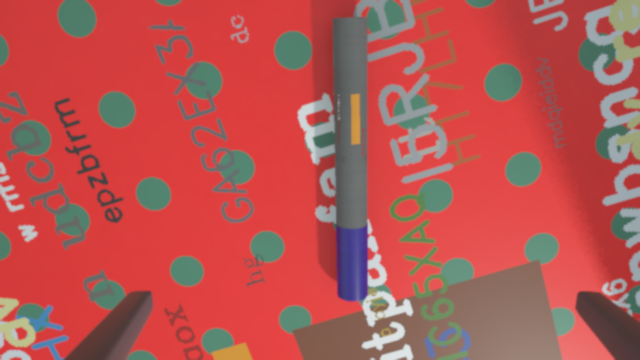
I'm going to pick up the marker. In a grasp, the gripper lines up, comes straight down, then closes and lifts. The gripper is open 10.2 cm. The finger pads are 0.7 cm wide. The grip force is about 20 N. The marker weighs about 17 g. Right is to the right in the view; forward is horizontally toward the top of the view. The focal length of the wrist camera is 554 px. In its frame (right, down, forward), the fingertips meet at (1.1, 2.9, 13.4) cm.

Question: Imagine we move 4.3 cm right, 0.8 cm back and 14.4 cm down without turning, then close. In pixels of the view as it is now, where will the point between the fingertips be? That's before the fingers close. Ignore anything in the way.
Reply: (429, 171)

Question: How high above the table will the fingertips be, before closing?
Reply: 0.7 cm

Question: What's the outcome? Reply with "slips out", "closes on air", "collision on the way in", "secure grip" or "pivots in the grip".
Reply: secure grip
